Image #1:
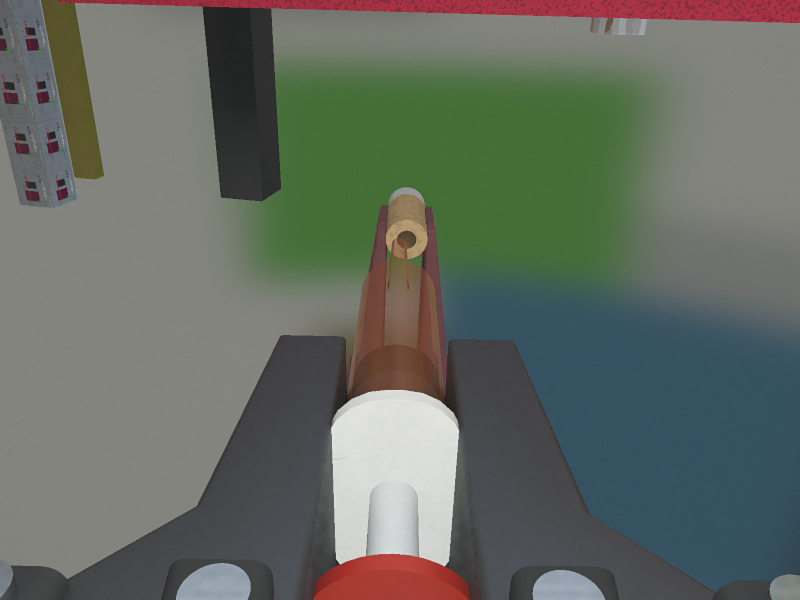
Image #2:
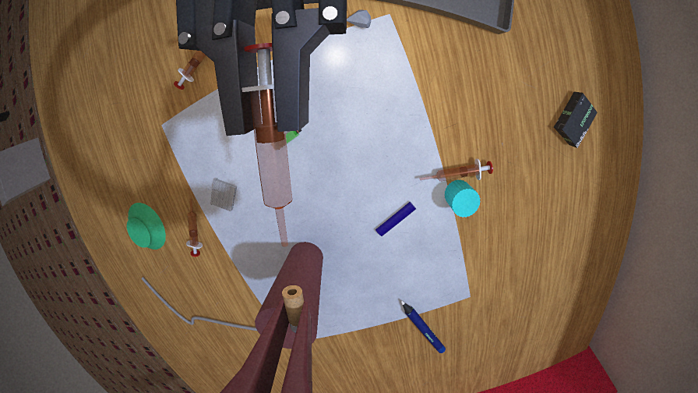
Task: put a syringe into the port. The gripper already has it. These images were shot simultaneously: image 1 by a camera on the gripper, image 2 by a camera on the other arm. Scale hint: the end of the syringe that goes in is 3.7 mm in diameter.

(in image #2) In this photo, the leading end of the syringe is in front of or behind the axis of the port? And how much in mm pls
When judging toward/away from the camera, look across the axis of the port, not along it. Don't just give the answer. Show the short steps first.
Image #2: leading end at (285, 245), port at (292, 291)
Image #1: leading end at (399, 244), port at (406, 239)
Let g be the gap along the axis, d the offset away from image #2's camera, and s the offset to the right in image #2
s ≈ 0.8 mm
In image #2 it looks 21.2 mm out along the axis: 0.74 g + 0.67 d = 21.2
In image #1 it looks 0.9 mm out along the axis: 0.36 g - 0.89 d - 0.27 s = 0.9
Solving: g = 21.8 mm, d = 7.6 mm
Final answer: 7.6 mm behind
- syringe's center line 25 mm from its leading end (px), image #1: (397, 302)
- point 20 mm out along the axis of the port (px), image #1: (406, 275)
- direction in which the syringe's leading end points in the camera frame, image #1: [0.01, -0.45, 0.89]
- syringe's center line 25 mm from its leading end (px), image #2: (277, 193)
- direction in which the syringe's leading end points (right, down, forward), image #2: [0.03, 0.92, 0.40]
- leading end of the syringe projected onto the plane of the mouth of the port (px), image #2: (291, 281)
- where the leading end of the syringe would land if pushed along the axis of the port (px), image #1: (399, 208)
